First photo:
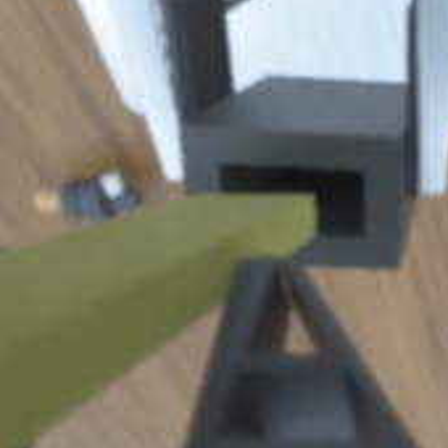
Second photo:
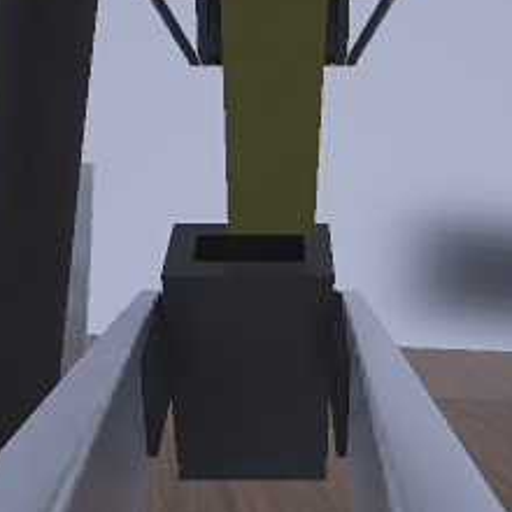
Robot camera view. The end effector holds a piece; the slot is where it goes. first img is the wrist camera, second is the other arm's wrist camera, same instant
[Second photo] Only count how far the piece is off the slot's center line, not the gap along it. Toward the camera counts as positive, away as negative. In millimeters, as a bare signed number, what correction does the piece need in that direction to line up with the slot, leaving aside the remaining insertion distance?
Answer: 0.7
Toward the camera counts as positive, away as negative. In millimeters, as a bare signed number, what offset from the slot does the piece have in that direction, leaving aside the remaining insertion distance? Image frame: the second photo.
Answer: -0.7
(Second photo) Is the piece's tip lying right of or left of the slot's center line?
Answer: right
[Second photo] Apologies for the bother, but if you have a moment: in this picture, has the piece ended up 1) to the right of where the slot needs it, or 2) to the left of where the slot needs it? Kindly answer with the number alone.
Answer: 1
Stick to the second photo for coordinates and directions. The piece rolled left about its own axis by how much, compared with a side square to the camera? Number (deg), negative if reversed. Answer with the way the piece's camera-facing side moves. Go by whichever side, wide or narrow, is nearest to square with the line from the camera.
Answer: -2.2
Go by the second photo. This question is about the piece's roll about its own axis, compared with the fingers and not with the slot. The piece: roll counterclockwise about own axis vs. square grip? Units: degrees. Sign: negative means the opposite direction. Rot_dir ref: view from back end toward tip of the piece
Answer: 1.9
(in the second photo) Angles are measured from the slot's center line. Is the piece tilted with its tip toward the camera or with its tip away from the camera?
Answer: It's tilted 10.8° with its tip away from the camera.
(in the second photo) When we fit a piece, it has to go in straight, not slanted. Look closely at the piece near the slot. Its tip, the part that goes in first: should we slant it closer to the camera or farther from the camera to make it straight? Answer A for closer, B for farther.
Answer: A
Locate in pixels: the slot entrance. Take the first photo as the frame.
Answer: (293, 201)
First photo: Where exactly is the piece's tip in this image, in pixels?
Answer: (257, 215)
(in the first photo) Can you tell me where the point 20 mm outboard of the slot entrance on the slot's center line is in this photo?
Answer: (251, 256)
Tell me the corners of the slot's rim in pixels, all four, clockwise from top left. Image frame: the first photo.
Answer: (217, 162), (364, 169), (365, 238), (223, 232)
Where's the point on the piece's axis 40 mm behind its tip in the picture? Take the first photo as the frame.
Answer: (103, 284)
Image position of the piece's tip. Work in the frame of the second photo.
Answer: (270, 224)
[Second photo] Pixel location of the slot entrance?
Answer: (249, 248)
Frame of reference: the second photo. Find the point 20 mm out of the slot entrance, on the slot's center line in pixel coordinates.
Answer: (247, 137)
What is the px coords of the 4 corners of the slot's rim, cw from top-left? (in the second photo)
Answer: (197, 235), (303, 235), (305, 261), (192, 261)
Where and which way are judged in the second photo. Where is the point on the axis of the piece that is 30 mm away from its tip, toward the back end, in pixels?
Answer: (272, 59)
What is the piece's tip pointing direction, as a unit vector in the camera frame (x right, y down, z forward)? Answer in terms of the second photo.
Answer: [-0.02, 0.74, 0.67]
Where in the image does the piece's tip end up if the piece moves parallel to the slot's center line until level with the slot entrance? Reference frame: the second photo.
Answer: (271, 246)
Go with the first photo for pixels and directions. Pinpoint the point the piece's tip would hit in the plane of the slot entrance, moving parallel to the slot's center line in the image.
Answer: (265, 205)
